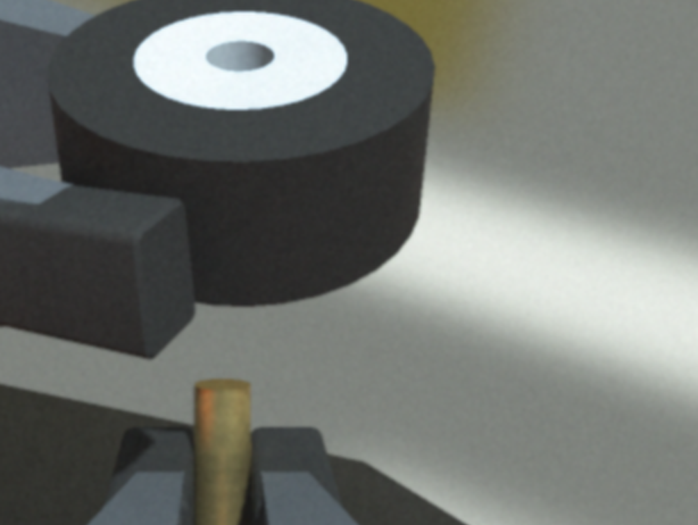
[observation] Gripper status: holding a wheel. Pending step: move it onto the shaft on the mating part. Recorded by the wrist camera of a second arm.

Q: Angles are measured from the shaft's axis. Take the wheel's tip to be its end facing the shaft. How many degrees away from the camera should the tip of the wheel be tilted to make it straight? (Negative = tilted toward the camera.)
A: -36°
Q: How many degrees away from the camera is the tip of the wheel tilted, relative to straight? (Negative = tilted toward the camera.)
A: 36°
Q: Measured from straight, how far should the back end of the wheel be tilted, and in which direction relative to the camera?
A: 36°, away from the camera
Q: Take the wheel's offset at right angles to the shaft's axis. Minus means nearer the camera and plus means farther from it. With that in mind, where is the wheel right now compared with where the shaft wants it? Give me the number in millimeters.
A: +2.7 mm
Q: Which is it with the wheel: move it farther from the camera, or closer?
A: Move it closer to the camera, 2.7 mm.
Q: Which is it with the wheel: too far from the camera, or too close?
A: Too far from the camera, 2.7 mm.
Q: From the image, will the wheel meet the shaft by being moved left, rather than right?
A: Yes
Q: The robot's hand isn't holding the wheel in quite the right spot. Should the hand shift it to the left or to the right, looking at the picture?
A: It should shift it to the left.
